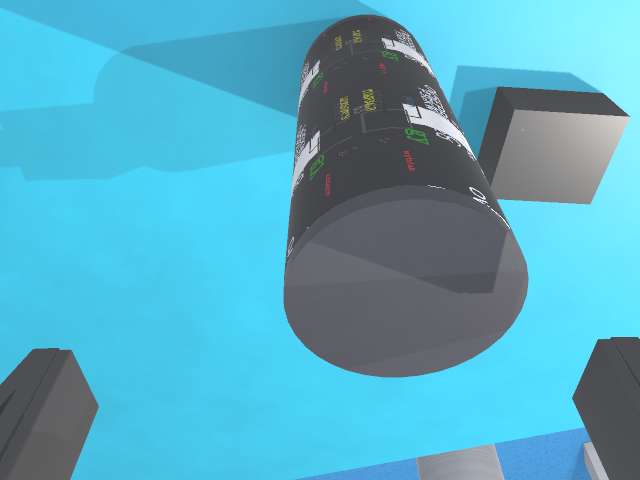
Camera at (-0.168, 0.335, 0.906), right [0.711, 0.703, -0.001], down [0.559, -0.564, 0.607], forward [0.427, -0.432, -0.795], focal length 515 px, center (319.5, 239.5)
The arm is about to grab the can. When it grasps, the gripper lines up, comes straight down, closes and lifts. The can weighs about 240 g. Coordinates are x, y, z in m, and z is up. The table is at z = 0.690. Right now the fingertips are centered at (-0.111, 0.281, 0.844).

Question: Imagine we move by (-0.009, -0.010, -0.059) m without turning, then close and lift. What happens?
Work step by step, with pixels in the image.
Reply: Open fingertips: (115, 207) and (448, 198)
Their height above the table: 0.095 m
Way in: a finger hits the can at (499, 264).
Answer: A finger hits the can on the way in.
